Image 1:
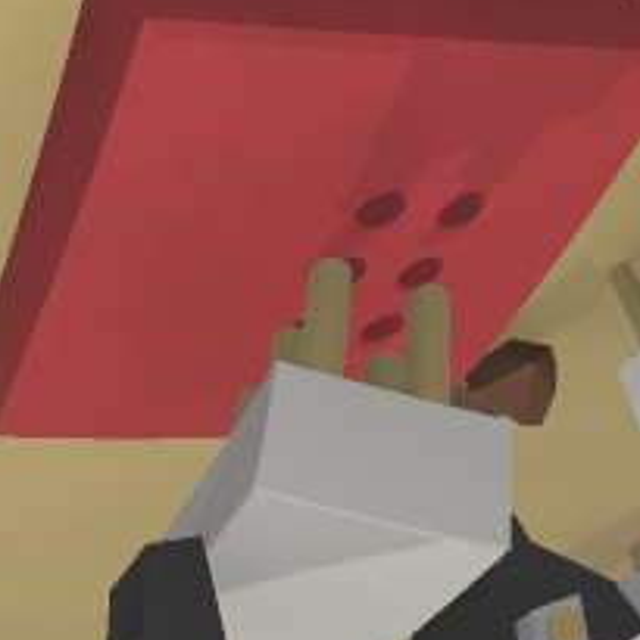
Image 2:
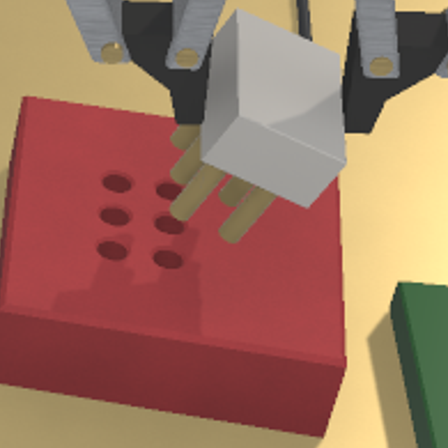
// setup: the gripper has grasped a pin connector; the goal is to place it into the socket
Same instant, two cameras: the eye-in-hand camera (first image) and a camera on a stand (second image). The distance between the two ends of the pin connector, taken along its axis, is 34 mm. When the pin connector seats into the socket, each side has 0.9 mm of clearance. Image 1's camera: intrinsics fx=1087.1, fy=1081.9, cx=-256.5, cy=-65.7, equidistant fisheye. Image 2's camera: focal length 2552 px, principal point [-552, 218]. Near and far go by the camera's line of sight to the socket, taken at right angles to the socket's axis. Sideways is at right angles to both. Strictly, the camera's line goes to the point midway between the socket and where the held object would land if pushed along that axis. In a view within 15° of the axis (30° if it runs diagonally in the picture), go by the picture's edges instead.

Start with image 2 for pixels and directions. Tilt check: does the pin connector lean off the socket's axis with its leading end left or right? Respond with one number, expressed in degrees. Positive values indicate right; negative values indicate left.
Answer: -21
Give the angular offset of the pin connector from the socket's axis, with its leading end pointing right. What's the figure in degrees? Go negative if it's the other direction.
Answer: -21
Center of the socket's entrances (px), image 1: [384, 277]
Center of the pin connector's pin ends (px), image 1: [339, 352]
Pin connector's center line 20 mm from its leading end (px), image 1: [320, 497]
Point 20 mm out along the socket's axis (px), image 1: [427, 410]
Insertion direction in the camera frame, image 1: [0.11, -0.57, 0.82]
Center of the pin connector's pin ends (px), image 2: [203, 188]
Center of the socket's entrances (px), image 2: [142, 218]
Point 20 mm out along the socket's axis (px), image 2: [159, 148]
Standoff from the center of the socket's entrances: 12.3 mm
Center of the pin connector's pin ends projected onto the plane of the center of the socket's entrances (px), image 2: [192, 230]
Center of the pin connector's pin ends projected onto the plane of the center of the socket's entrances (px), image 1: [315, 270]
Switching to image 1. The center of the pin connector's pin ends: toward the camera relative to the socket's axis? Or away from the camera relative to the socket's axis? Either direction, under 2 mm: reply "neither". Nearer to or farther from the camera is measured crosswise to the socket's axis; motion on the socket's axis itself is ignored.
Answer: Toward
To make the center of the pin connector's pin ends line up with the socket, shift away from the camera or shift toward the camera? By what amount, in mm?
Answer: 7.6 mm away
